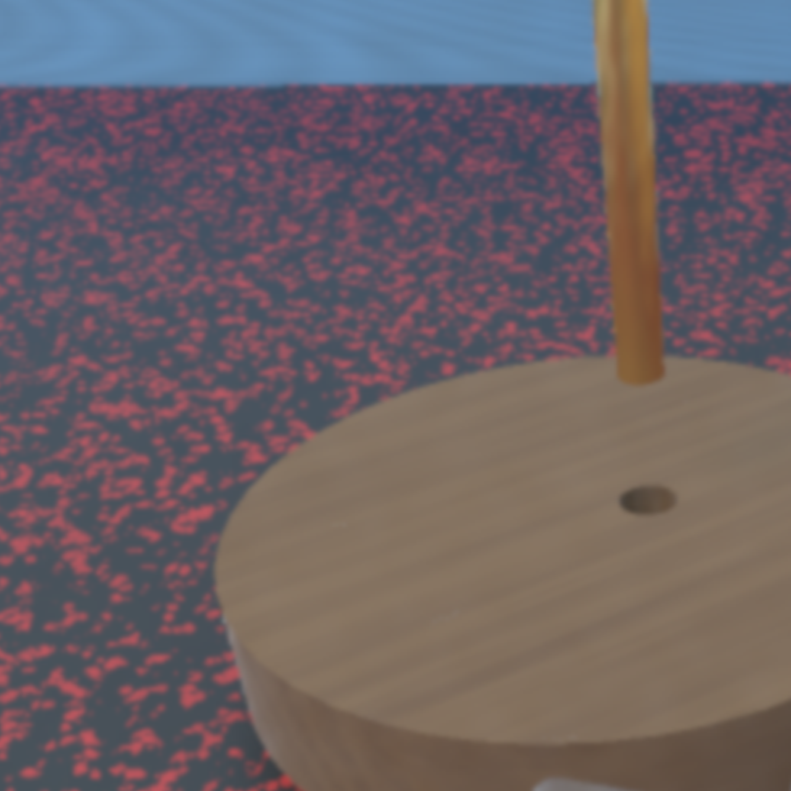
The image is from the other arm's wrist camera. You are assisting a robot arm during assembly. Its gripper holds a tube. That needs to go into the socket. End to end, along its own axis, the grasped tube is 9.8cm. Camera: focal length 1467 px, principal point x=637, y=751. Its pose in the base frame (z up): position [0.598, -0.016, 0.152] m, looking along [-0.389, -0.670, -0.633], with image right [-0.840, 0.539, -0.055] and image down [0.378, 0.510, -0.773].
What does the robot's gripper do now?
It's lined up and straight, so slide it straight in.

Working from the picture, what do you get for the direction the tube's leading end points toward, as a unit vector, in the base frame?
[0.00, 0.00, -1.00]

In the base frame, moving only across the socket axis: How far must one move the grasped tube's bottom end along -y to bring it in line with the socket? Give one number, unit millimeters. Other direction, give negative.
0.0

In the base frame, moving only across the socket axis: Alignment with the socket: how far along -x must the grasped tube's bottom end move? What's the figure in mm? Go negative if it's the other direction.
0.0

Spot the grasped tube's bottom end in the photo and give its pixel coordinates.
x=640, y=374

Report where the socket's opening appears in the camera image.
x=648, y=500

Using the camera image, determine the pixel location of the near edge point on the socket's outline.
x=649, y=515

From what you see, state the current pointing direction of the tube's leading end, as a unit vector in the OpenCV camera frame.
[0.05, 0.77, 0.63]

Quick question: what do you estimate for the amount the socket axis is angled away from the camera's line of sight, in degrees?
60 degrees

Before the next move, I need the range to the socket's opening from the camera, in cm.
26.1 cm

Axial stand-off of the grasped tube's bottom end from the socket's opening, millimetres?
23.5 mm

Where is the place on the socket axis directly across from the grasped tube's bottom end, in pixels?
x=641, y=374

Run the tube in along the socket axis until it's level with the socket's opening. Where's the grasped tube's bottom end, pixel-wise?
x=648, y=500
